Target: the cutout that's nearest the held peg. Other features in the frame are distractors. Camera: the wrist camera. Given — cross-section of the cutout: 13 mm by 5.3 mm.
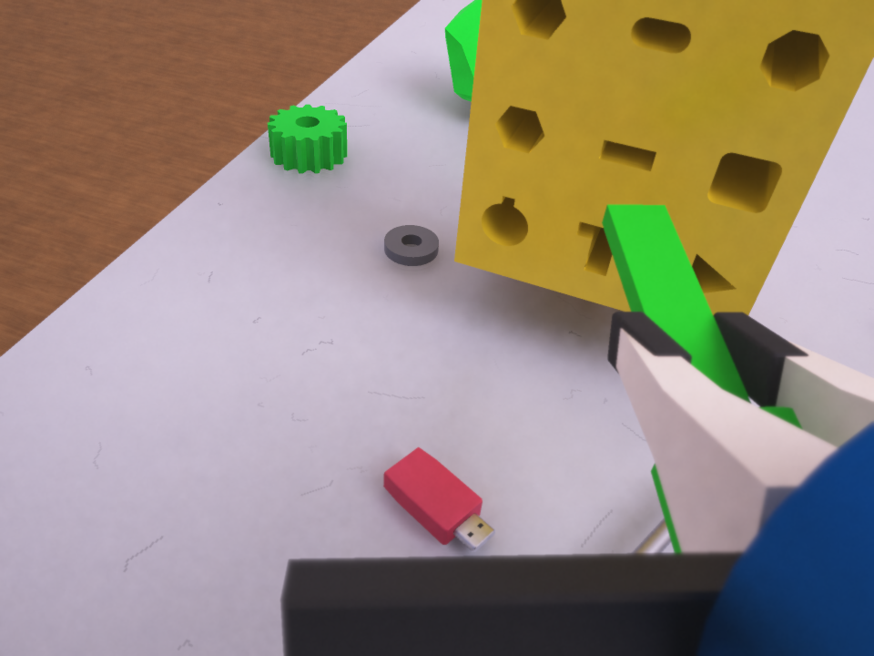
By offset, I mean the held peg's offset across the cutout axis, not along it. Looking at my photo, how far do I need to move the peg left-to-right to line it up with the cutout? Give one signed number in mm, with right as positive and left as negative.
-5.6 mm
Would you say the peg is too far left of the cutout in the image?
No
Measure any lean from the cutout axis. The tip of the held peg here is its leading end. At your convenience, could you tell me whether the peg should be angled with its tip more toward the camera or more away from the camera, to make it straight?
Away
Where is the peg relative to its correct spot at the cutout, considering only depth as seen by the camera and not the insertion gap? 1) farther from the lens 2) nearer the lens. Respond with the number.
2
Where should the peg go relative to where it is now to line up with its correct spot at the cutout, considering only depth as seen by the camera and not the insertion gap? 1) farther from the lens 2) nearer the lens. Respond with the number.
1
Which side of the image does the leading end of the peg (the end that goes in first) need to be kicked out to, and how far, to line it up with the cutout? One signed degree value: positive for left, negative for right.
-25°
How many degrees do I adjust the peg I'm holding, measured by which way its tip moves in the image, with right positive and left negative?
25°
